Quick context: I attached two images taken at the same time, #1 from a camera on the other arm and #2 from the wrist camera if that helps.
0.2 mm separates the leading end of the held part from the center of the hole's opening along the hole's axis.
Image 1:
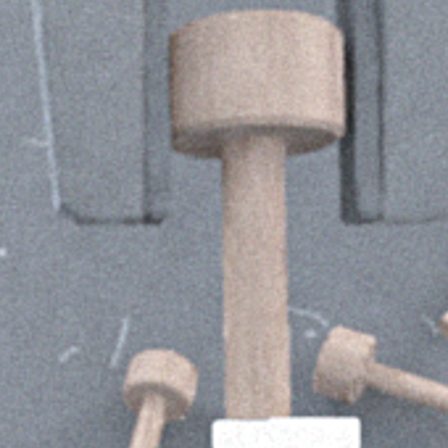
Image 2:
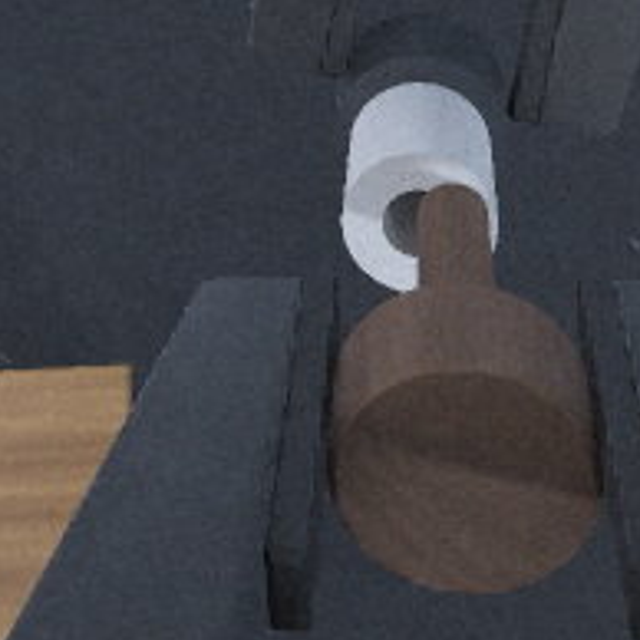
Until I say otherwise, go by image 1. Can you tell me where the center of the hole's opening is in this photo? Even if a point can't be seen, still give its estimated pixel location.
[285, 421]

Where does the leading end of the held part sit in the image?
[257, 420]

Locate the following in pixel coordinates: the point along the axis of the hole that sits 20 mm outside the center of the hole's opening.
[279, 160]

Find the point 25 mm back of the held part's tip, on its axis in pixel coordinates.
[251, 90]

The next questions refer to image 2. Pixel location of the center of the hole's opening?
[419, 224]

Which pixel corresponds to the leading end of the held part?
[453, 214]

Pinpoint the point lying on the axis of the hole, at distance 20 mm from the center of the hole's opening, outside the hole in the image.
[418, 391]

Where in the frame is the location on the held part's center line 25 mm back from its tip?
[461, 434]

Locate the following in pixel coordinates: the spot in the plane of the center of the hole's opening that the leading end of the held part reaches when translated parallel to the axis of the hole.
[453, 213]

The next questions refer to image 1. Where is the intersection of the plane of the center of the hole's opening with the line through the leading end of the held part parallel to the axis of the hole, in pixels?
[258, 422]

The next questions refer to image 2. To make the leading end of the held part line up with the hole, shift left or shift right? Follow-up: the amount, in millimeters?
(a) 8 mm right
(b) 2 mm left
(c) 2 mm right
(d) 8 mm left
b

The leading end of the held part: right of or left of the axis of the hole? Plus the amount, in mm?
right, 2 mm

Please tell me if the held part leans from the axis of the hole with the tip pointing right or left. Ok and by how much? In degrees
0°

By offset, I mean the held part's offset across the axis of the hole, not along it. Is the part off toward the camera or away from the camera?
toward the camera

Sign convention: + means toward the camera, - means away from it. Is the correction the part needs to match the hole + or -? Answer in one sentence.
The correction is -.

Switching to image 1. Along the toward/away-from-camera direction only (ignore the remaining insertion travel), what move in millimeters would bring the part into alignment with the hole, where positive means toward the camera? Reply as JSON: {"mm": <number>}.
{"mm": -1}

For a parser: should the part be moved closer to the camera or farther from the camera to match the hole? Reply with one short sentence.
It should be moved farther from the camera.

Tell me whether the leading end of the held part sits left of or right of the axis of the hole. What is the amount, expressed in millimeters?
left, 2 mm

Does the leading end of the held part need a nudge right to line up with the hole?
yes
